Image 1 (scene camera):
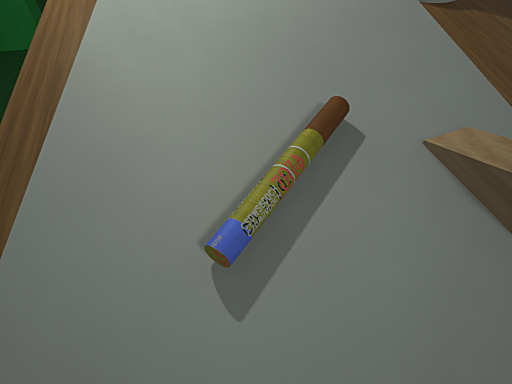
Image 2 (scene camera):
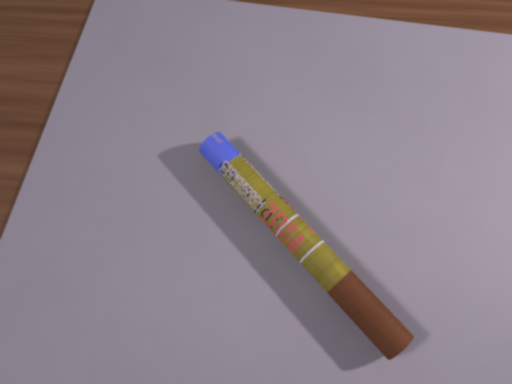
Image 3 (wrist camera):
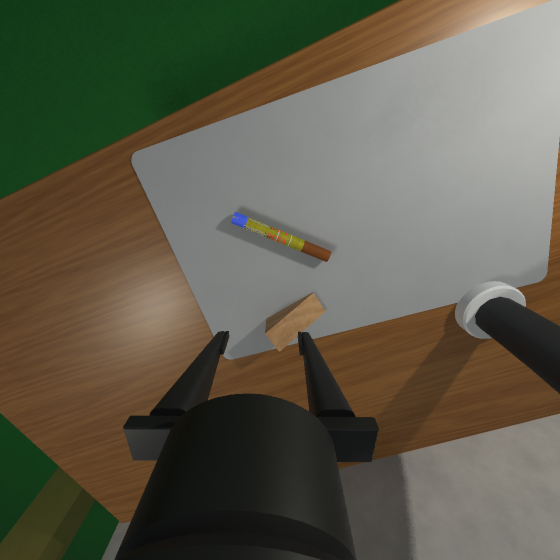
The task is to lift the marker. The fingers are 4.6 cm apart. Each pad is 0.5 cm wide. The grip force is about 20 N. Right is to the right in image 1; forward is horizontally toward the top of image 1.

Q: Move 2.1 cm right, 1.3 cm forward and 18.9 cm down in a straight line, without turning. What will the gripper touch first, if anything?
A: Nothing
